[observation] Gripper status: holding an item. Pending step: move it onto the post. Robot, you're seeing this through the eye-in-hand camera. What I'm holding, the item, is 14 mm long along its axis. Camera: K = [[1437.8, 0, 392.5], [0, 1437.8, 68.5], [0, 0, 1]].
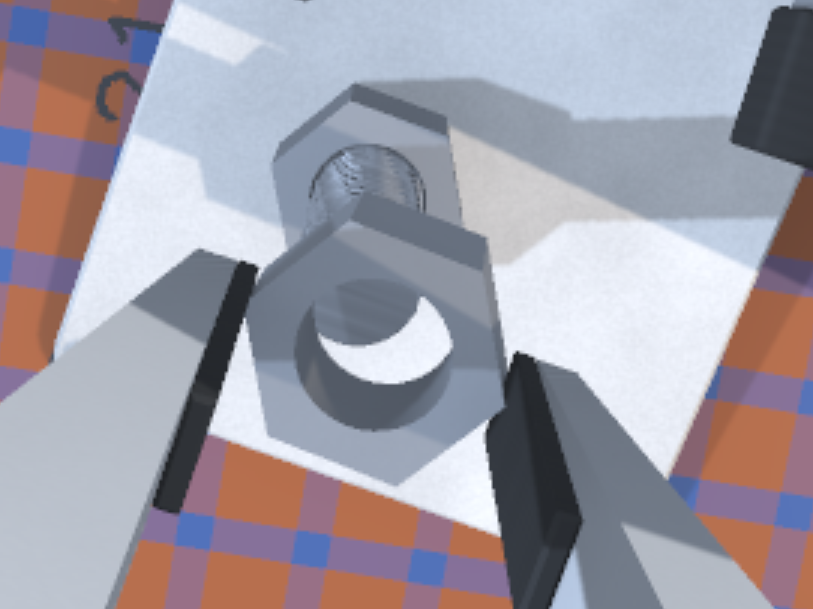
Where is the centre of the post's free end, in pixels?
(356, 286)

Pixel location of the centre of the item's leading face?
(386, 313)

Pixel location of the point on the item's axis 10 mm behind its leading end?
(377, 343)

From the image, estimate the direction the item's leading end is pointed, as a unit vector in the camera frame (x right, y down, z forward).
[0.10, -0.16, 0.98]

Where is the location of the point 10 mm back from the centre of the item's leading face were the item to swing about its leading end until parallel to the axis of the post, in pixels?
(384, 346)

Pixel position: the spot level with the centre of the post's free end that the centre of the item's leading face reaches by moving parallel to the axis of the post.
(387, 296)

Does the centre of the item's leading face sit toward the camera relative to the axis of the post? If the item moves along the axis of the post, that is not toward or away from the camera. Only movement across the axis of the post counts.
no
